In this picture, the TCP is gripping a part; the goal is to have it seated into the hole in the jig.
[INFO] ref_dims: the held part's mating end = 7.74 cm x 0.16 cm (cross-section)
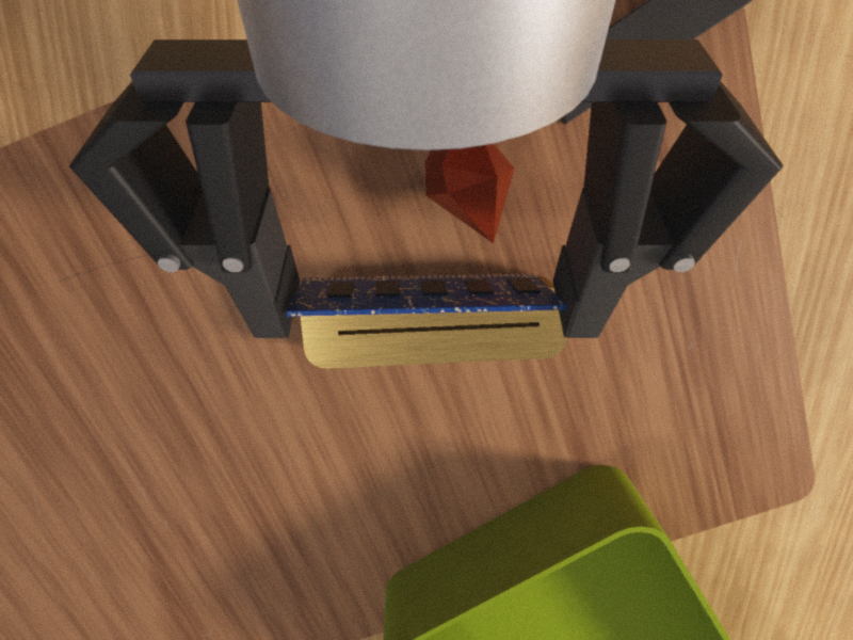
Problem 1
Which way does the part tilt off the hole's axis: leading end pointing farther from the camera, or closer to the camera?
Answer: closer
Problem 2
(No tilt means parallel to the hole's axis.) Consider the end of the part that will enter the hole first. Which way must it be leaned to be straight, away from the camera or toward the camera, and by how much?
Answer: Away from the camera, 2°
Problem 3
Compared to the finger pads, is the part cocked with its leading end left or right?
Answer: left
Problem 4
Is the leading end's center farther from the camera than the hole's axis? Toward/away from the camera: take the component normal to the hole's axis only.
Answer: no
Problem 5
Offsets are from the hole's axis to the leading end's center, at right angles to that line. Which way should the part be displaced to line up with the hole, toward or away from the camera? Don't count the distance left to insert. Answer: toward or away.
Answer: away
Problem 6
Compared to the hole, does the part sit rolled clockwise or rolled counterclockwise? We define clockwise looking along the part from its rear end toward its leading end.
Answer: clockwise
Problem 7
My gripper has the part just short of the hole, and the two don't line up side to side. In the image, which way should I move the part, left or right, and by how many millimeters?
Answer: Right, 3.7 mm
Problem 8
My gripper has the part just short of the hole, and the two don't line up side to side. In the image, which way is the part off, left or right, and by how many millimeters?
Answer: Left, 3.7 mm
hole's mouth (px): (439, 328)
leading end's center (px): (420, 277)
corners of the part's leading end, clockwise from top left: (309, 277), (529, 273), (528, 277), (309, 282)
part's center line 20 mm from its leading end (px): (425, 294)
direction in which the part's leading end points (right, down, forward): [-0.08, -0.33, 0.94]
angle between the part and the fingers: 58°
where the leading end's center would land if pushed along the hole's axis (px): (419, 265)
